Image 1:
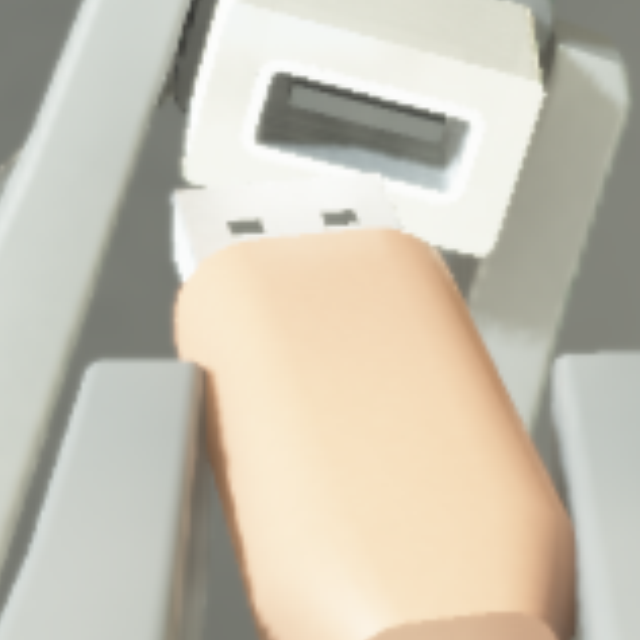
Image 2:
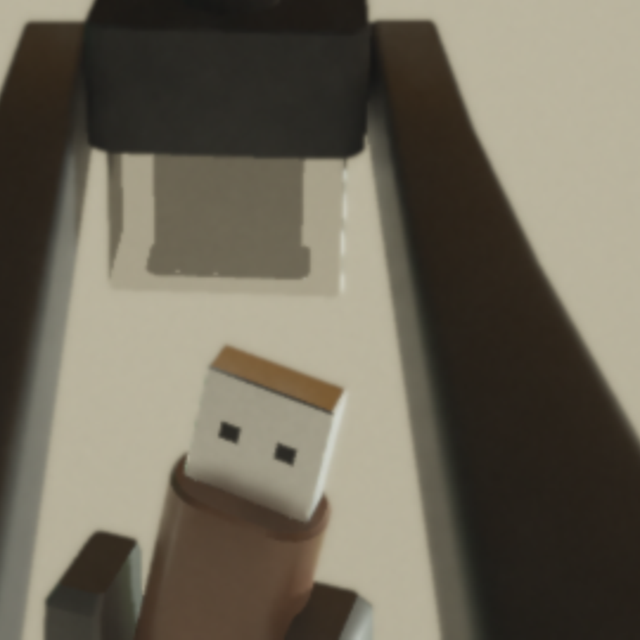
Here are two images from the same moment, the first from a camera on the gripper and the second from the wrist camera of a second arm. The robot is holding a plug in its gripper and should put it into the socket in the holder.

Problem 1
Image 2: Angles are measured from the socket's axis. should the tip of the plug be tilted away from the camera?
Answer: yes
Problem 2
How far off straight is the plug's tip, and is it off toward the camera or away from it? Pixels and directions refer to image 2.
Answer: 2°, toward the camera
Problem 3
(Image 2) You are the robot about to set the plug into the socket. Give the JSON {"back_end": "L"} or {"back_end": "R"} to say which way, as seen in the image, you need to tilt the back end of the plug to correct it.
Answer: {"back_end": "R"}
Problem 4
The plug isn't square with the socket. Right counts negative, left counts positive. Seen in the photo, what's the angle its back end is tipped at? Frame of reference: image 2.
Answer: 11°
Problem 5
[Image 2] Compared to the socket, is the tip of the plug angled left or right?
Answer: Right.
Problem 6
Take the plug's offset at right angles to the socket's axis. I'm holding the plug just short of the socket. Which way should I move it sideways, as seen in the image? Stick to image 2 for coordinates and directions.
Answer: Left.
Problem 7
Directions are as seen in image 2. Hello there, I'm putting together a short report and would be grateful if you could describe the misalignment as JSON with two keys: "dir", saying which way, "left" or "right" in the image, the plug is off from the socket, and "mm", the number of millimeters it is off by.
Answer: {"dir": "right", "mm": 4.4}
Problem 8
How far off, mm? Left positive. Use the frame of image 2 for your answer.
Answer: -4.4 mm
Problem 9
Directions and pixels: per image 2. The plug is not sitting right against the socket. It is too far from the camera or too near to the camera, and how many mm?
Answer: Too near to the camera, by 2.2 mm.
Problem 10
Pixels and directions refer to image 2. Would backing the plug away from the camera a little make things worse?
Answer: No
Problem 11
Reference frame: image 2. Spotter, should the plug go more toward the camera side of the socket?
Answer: No
